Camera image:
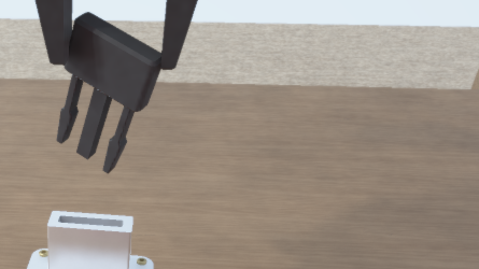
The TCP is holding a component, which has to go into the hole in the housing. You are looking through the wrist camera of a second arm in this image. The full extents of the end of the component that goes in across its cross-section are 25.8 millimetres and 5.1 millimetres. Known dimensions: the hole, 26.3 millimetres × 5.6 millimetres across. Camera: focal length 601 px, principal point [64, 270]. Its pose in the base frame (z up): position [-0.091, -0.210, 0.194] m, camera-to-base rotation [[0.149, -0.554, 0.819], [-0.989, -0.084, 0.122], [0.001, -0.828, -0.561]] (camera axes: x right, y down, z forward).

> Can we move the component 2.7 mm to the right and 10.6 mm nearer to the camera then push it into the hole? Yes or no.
No. That move goes the wrong way. Tilt the component's back end 11.7° to the left and 18.7° further from the camera, pivoting on its leading end. Twist it 25.2° anticlockwise, as seen from its back end. Move the component 2.7 mm to the right and 10.6 mm further from the camera. Then slide it straight in.
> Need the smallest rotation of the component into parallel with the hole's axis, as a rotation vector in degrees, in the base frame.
[-14, 17, 0]
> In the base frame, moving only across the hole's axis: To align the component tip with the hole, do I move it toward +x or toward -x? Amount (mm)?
+x, 10.8 mm
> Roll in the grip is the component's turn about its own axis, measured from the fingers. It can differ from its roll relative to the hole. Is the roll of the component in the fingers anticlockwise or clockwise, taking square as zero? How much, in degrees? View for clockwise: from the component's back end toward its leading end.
Clockwise, 27.3°
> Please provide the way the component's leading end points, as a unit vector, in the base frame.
[0.29, 0.23, -0.93]
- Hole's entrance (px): [90, 221]
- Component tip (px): [85, 153]
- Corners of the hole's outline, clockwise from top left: [59, 215], [123, 220], [122, 227], [57, 222]
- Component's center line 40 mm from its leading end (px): [113, 57]
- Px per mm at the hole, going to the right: 2.5
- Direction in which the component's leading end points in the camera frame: [-0.19, 0.59, 0.79]
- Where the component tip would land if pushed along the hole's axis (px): [83, 234]
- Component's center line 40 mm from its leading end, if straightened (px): [88, 37]
